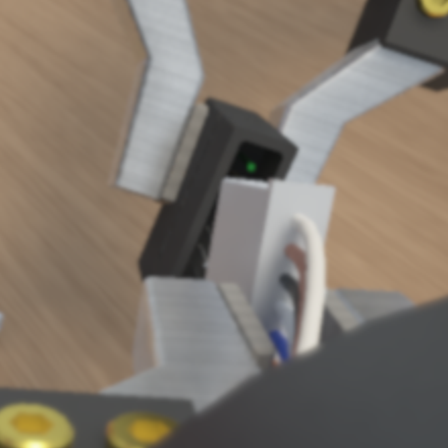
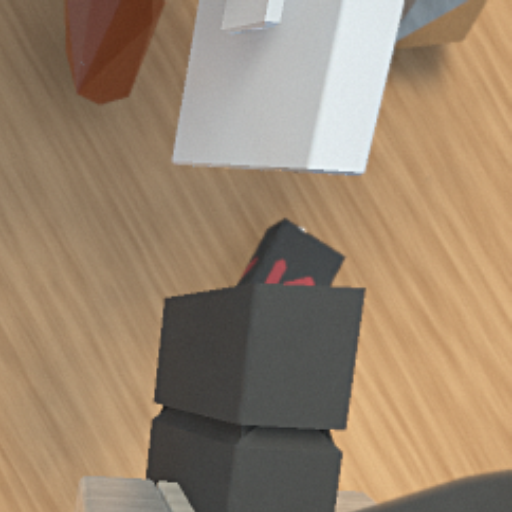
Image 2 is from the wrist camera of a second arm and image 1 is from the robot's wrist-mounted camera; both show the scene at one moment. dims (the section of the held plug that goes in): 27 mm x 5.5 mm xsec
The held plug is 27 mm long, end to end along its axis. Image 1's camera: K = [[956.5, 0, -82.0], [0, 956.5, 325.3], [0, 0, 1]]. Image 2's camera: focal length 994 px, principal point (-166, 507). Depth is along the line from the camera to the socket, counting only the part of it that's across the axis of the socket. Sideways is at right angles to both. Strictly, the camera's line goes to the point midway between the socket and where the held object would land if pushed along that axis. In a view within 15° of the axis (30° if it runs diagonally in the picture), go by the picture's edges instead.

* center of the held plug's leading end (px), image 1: (225, 284)
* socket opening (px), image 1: (221, 239)
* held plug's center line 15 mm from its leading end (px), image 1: (251, 303)
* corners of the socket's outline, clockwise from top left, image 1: (241, 138), (286, 153), (202, 332), (162, 318)
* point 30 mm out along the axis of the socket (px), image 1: (261, 312)
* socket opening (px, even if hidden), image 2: (249, 293)
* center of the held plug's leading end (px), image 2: (255, 169)
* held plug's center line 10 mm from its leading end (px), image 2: (277, 58)
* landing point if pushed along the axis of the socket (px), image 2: (241, 295)
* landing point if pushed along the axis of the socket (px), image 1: (212, 257)
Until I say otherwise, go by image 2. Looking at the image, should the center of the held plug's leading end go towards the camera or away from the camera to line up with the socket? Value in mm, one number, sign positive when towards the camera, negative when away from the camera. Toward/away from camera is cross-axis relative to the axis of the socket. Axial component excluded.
2.7
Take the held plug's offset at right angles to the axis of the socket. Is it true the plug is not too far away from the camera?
No
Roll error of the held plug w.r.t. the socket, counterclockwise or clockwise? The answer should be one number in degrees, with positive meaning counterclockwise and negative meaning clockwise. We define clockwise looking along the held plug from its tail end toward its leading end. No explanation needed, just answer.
12
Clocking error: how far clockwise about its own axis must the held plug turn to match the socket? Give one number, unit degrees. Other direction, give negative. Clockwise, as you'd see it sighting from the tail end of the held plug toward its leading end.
12
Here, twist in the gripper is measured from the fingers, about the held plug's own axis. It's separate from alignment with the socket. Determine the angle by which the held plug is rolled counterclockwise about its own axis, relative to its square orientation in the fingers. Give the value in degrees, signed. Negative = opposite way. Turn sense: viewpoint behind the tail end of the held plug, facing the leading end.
-3
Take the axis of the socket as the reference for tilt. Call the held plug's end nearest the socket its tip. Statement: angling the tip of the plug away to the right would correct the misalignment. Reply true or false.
true
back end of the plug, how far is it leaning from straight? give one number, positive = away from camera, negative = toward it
-9°
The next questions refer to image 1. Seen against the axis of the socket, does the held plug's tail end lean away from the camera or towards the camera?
towards
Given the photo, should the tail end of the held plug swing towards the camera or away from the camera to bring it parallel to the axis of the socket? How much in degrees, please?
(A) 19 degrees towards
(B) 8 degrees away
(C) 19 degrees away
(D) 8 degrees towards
B
